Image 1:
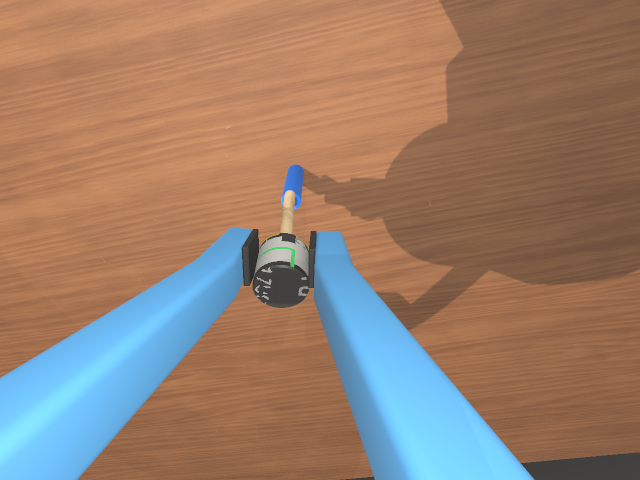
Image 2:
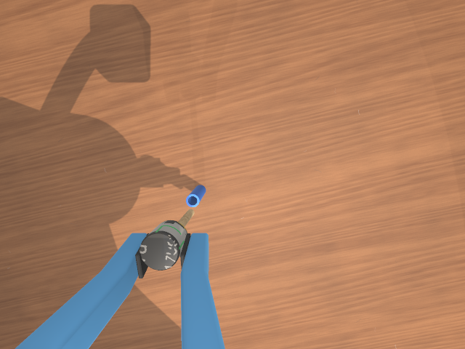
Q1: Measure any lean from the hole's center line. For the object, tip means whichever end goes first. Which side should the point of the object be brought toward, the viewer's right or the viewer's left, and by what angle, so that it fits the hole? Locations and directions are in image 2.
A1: The viewer's left, 2°

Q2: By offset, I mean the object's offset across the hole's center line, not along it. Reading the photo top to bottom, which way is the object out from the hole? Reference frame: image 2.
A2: Toward the bottom

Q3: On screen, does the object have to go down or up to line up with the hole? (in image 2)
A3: Up
